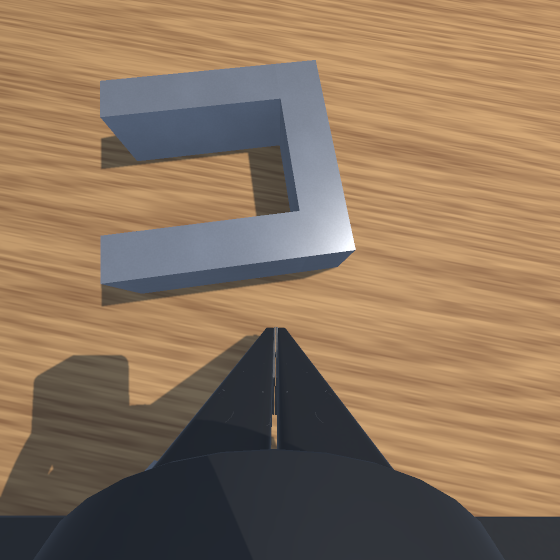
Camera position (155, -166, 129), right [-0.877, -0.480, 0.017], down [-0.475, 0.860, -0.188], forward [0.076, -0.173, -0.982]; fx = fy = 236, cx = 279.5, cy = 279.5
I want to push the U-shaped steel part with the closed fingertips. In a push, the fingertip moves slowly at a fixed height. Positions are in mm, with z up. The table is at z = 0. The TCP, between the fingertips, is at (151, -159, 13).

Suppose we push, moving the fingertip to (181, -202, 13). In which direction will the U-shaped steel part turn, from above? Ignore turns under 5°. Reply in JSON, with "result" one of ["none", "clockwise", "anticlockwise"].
{"result": "none"}
